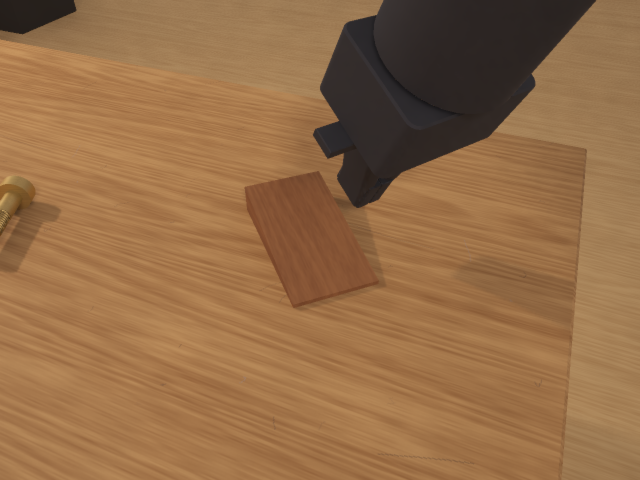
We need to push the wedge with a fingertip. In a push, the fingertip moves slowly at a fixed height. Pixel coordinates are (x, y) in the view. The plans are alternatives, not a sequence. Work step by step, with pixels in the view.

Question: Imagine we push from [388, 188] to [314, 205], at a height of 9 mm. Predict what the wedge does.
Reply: Center of mass: [300, 224]
Looking along the push, its line passes 14 mm right of the center of mass.
Pushing on the right turns it counterclockwise.
Answer: It slides, and turns counterclockwise by about 10° (seen from above).

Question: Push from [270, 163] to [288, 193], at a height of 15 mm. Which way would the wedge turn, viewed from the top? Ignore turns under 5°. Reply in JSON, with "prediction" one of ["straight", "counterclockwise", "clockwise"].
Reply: Center of mass: [300, 224]
The line of the push goes through the center of mass.
That leaves almost no lever to turn it.
Answer: {"prediction": "straight"}

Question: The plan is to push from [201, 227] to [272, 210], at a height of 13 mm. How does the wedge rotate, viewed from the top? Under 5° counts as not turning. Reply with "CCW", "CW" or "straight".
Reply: Center of mass: [300, 224]
Looking along the push, its line passes 15 mm left of the center of mass.
Pushing on the left turns it clockwise.
Answer: CW

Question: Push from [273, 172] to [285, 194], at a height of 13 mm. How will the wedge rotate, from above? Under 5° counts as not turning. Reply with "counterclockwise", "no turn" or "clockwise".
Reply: Center of mass: [300, 224]
Looking along the push, its line passes 1 mm right of the center of mass.
That leaves almost no lever to turn it.
Answer: no turn

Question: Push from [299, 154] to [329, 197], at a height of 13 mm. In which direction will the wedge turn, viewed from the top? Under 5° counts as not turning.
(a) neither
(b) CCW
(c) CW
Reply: Center of mass: [300, 224]
Looking along the push, its line passes 27 mm left of the center of mass.
Pushing on the left turns it clockwise.
Answer: c

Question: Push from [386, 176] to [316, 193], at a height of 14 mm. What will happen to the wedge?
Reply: Center of mass: [300, 224]
Looking along the push, its line passes 21 mm right of the center of mass.
Pushing on the right turns it counterclockwise.
Answer: It slides, and turns counterclockwise by about 15° (seen from above).
